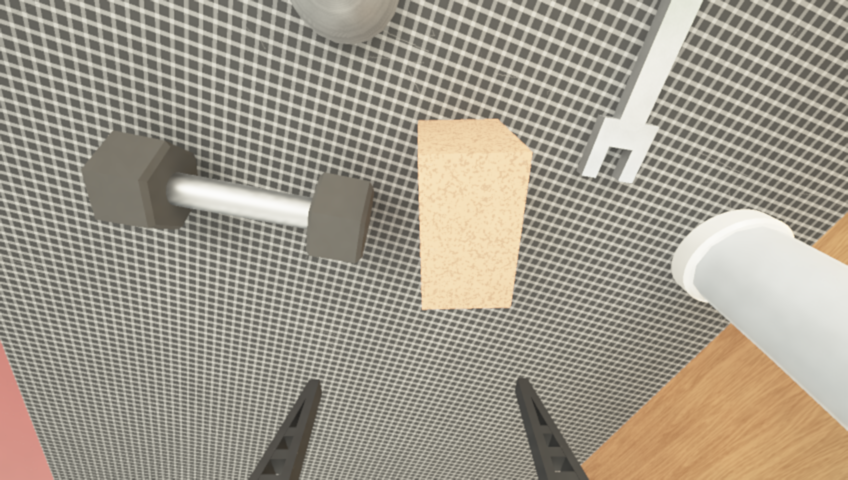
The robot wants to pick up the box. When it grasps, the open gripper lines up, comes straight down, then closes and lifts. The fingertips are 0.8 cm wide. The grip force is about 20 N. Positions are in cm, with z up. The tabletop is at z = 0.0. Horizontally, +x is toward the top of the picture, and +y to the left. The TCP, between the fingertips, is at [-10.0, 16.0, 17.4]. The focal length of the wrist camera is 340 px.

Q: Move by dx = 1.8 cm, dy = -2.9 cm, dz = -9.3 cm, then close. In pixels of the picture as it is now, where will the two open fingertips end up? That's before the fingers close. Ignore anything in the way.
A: [401, 233] and [529, 234]

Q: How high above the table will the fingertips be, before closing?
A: 8.0 cm

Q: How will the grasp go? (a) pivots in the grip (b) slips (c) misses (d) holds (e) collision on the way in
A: d

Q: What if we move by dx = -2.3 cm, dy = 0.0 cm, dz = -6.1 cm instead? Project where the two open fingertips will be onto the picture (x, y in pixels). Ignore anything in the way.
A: [352, 322] and [485, 321]

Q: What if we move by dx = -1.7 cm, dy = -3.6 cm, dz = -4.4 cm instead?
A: [412, 334] and [558, 334]
